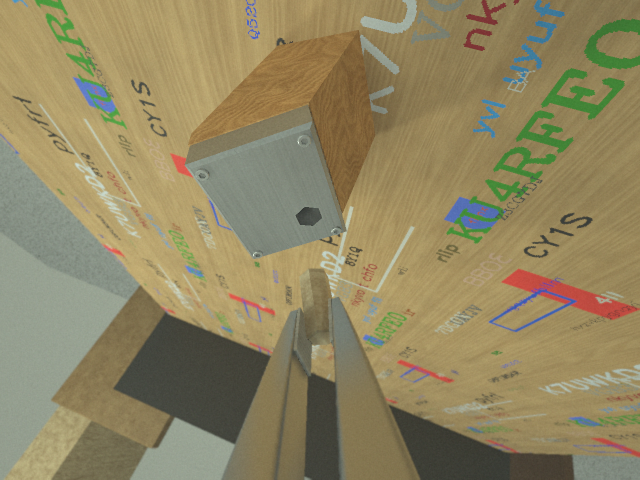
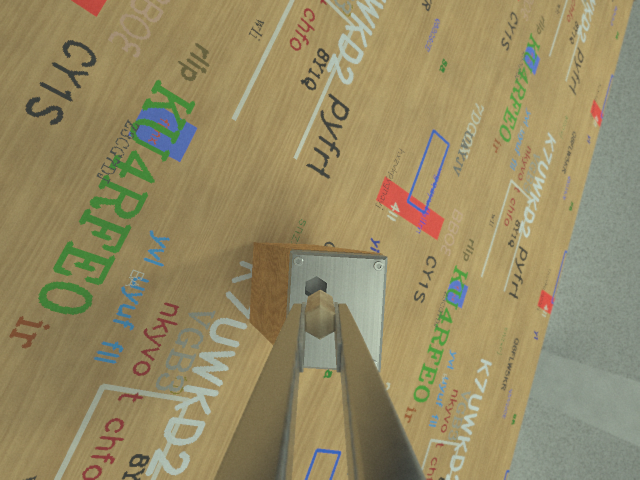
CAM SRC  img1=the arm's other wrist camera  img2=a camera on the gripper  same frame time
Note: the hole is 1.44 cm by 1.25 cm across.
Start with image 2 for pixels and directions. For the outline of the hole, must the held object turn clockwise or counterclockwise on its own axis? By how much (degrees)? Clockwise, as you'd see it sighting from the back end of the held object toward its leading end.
clockwise, 3°
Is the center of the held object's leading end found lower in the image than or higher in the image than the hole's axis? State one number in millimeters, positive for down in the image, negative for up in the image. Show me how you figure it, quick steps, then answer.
Leading end at (320, 303), hole at (315, 288)
Gap along the axis ≈ 37.4 mm
Pushed straight in, it lands at (320, 288)
Its miss has a component of 0.2 px down in the image
Scale that way ≈ 1.72 px/mm
Offset = 0.2 / 1.72 = 0.1 mm
Answer: 0.1
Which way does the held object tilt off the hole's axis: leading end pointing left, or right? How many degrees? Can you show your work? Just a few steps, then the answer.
Leading end at (320, 303)
20 mm back along its center line: (320, 315)
If it were straight, that would be at (320, 314)
The difference has a component of 0.3 px left
At about 2.55 px/mm, that's 0.3 / 2.55 = 0.1 mm
Its back end leans asin(0.1 / 20) = 0° that way
Answer: 0°
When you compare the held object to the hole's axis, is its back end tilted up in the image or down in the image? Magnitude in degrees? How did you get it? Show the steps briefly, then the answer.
Leading end at (320, 303)
20 mm back along its center line: (320, 315)
If it were straight, that would be at (320, 314)
The difference has a component of 0.6 px down in the image
At about 2.54 px/mm, that's 0.6 / 2.54 = 0.2 mm
Its back end leans asin(0.2 / 20) = 1° that way, so its leading end points up in the image
Answer: down, 1°
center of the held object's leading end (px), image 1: (313, 275)
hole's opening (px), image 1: (308, 216)
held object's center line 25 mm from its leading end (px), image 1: (321, 327)
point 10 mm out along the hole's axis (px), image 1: (311, 230)
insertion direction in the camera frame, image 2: [0.00, -0.02, 1.00]
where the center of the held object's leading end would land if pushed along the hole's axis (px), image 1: (304, 218)
